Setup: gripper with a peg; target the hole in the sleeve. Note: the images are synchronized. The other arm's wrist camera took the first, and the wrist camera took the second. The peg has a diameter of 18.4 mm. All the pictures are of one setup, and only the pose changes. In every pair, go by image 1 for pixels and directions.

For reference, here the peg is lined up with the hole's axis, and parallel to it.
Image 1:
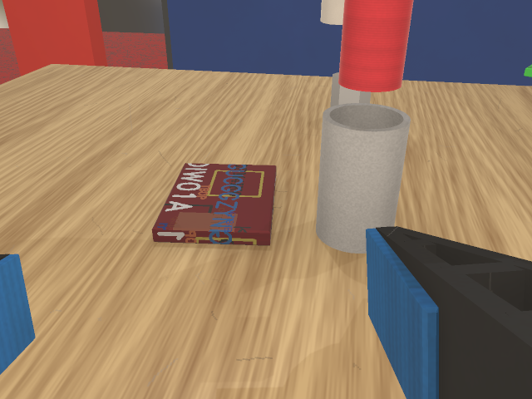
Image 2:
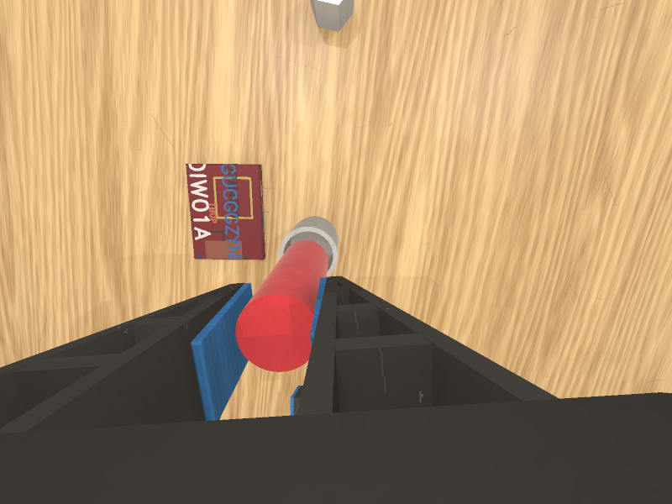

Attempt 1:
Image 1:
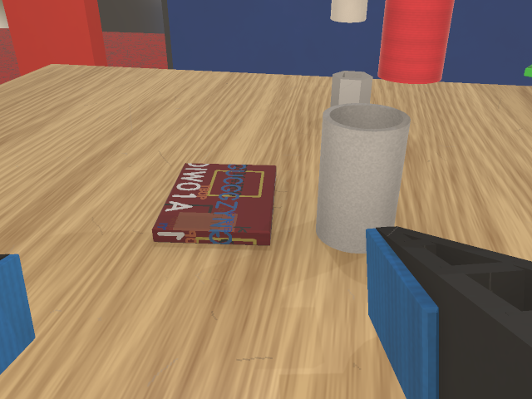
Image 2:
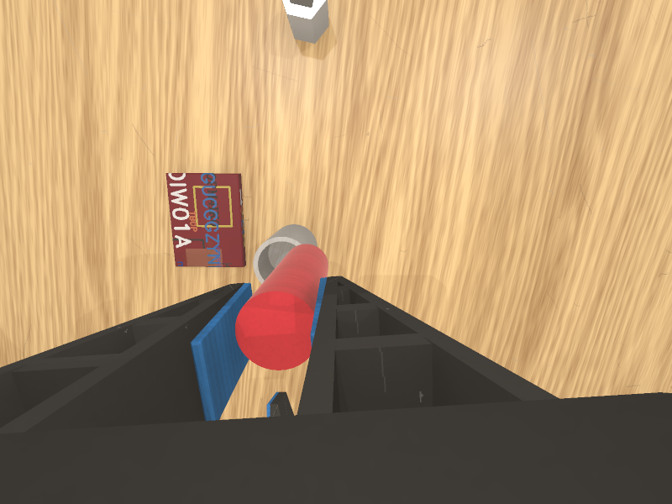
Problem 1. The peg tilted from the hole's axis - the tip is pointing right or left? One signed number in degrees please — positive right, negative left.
0.6
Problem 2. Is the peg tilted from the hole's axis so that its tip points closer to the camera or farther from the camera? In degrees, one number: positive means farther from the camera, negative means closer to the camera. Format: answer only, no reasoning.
-1.9
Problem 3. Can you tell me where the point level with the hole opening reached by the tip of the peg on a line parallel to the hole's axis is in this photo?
(403, 113)

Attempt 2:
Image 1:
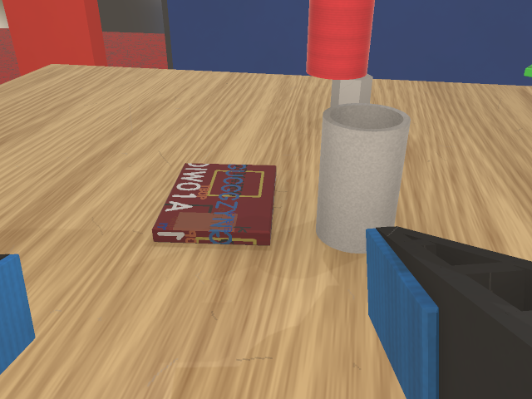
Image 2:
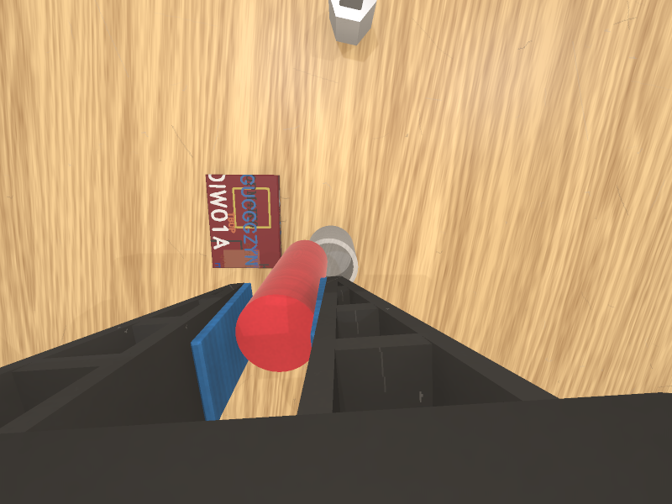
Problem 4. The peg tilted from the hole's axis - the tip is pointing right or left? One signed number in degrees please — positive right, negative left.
-0.3
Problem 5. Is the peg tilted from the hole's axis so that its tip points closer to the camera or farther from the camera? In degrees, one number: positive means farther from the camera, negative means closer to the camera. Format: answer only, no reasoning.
-0.1
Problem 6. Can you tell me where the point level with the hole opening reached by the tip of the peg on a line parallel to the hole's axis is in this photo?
(333, 110)

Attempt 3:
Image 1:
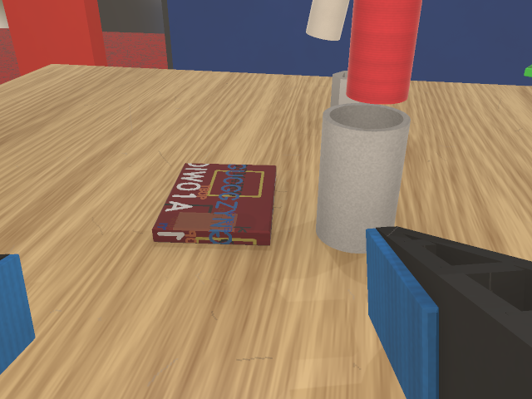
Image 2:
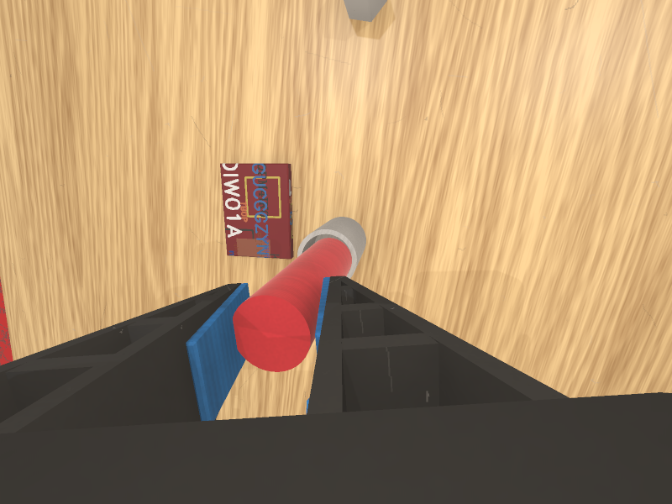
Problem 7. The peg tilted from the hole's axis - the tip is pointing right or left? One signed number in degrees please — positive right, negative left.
0.0
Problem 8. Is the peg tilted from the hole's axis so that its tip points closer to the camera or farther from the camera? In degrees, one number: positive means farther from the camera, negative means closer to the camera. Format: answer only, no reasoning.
0.1
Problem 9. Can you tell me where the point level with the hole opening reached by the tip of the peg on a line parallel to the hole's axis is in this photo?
(374, 114)

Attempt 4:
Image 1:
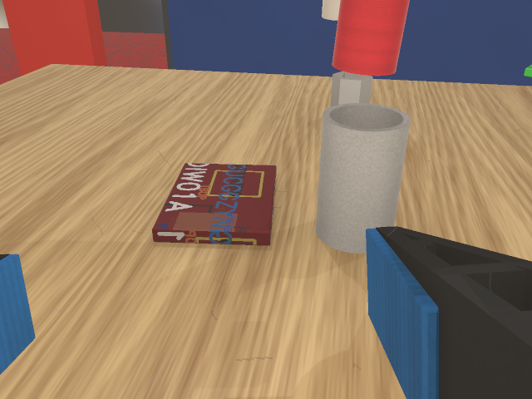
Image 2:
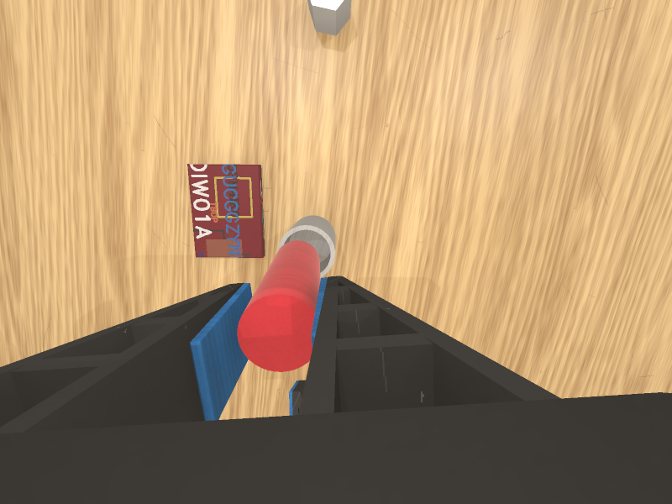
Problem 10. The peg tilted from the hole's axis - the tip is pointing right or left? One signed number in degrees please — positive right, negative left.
-3.5
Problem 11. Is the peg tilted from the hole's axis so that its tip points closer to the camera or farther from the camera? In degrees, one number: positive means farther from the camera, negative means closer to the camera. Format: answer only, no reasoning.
-0.8
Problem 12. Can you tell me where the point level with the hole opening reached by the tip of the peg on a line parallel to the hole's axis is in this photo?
(358, 116)

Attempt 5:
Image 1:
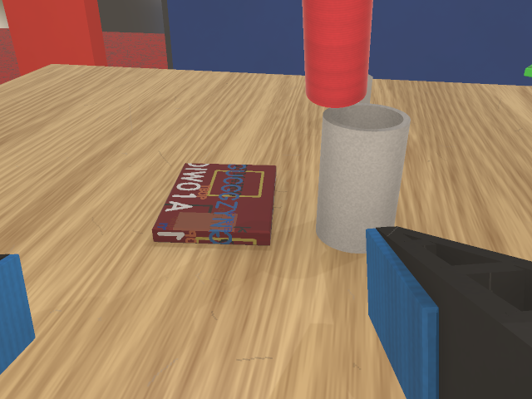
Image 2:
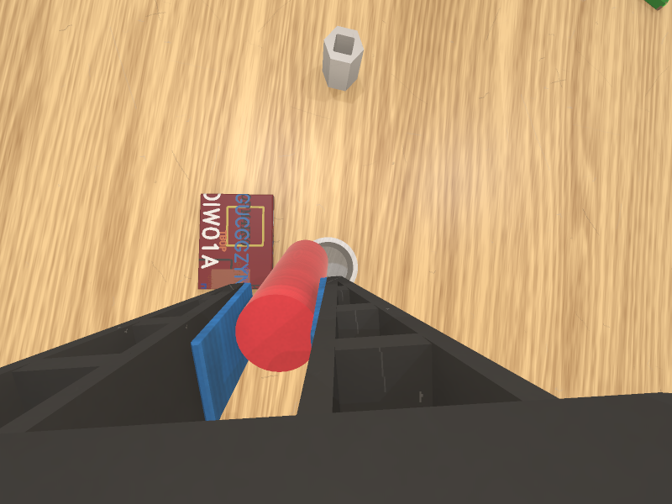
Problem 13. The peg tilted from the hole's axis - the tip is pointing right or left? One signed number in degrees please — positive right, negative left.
2.4
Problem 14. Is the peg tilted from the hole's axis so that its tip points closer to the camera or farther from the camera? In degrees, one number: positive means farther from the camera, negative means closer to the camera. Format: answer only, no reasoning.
17.1
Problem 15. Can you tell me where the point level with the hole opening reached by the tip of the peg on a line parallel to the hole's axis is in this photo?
(334, 113)
